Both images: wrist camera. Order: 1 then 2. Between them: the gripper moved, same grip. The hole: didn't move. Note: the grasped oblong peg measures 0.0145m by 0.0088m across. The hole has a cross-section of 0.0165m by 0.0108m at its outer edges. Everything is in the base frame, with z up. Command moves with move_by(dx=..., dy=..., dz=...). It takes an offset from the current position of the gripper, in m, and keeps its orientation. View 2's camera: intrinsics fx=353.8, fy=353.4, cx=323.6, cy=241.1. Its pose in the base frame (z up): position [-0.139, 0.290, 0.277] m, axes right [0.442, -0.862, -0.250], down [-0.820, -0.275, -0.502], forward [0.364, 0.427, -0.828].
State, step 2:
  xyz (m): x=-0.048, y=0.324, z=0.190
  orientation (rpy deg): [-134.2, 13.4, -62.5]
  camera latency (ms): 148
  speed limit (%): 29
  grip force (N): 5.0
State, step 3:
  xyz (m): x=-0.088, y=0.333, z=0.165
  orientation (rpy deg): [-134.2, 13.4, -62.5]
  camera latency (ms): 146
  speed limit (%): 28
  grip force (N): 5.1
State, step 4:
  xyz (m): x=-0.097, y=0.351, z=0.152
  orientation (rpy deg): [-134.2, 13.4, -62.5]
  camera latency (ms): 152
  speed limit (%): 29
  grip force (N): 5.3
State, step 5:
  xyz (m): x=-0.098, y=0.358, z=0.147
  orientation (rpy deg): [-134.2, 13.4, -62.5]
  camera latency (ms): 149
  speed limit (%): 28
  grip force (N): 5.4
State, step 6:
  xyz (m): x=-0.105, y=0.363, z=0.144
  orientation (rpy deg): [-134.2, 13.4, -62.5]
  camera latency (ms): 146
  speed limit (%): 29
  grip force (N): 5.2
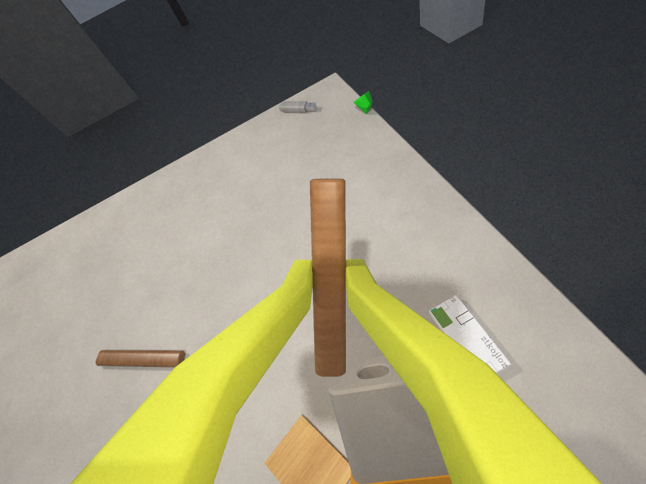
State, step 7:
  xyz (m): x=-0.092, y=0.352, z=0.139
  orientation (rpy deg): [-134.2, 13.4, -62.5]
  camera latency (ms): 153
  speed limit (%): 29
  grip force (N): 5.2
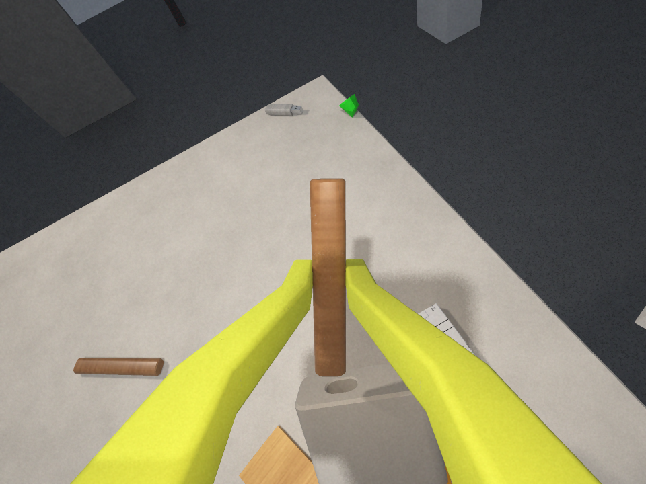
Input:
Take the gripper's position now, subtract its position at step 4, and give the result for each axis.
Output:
x=0.005, y=0.001, z=-0.013
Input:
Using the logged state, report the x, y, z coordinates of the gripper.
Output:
x=-0.092, y=0.352, z=0.139
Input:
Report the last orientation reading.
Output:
[-134.2, 13.4, -62.5]
